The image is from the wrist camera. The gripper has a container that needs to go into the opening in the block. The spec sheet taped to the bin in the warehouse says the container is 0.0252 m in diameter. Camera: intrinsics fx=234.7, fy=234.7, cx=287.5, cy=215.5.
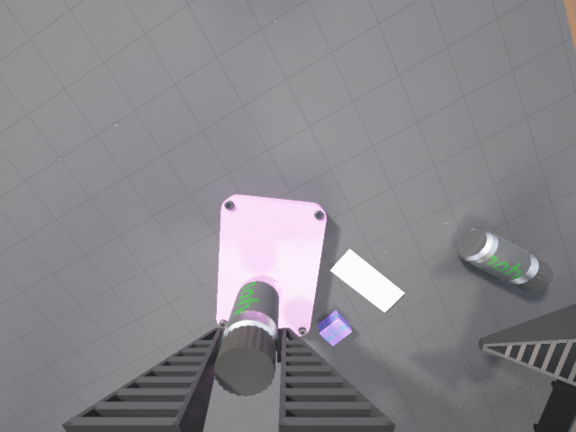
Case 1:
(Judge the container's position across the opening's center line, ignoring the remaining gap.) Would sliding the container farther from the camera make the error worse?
No
